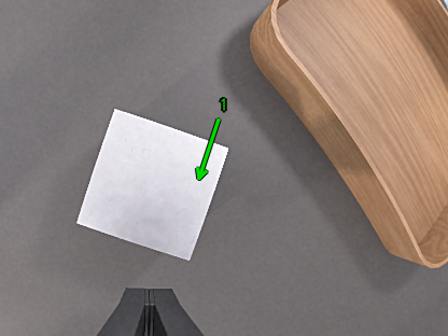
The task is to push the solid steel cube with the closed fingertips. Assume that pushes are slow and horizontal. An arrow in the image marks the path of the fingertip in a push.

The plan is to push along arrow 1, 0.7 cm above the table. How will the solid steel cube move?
It slides, and turns clockwise by about 25° (seen from above).
